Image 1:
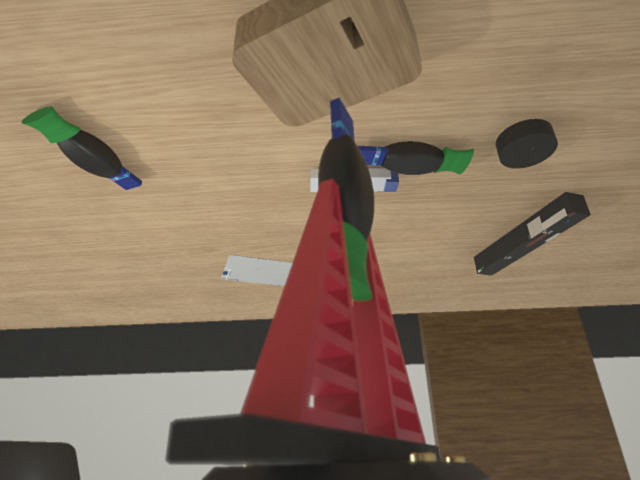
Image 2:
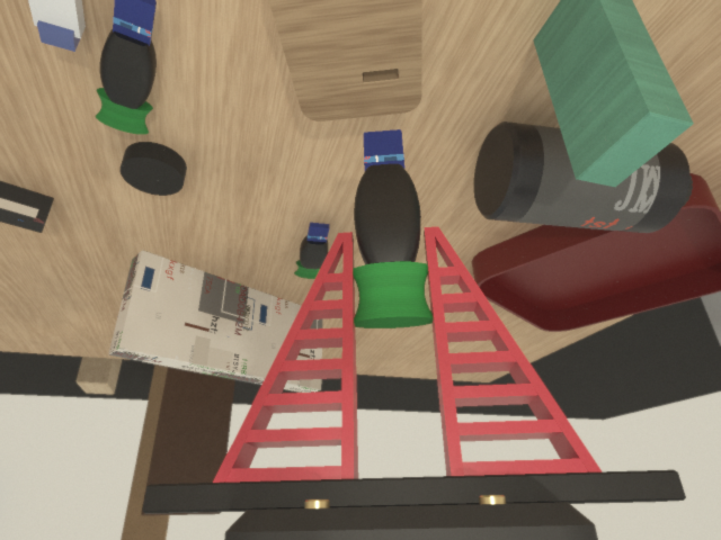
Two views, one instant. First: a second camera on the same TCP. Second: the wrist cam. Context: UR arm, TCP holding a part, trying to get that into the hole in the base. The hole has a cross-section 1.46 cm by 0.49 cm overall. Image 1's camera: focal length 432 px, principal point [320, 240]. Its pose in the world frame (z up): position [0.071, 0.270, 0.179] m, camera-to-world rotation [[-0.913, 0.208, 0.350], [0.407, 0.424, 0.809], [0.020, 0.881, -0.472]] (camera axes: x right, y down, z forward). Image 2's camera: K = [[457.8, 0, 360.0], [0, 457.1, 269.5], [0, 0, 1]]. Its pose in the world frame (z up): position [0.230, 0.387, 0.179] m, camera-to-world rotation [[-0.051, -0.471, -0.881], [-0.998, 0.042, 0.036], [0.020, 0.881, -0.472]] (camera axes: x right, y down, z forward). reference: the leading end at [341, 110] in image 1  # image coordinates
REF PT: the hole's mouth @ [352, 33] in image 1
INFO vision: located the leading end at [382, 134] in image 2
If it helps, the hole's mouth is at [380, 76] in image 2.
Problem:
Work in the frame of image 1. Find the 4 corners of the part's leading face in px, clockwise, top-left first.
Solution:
[330, 100], [339, 97], [352, 119], [344, 122]
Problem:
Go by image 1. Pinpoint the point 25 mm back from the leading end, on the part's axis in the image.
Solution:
[345, 164]
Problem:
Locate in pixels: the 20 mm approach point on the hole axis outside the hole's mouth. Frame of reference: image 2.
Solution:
[382, 111]
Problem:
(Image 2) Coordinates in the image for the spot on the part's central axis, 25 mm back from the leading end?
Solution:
[385, 190]
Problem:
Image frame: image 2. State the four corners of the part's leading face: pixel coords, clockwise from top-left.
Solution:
[364, 132], [400, 129], [400, 136], [364, 139]
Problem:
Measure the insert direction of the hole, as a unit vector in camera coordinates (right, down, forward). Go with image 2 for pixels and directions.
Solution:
[-0.02, -0.88, 0.47]
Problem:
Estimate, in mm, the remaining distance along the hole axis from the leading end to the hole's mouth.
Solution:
38.8 mm
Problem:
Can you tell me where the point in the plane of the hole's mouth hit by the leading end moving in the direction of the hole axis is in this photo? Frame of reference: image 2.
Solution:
[378, 61]
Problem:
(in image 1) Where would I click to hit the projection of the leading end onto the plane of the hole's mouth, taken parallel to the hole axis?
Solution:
[337, 41]
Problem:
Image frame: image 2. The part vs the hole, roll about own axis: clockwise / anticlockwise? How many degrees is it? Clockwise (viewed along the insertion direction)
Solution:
2° clockwise
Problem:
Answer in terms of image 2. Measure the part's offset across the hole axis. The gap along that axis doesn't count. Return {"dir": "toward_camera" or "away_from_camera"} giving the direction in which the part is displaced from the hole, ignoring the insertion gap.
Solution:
{"dir": "toward_camera"}
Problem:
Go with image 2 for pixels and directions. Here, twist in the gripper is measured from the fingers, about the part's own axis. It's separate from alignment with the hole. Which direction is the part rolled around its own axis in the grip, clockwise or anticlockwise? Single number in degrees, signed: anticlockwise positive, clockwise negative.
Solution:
0
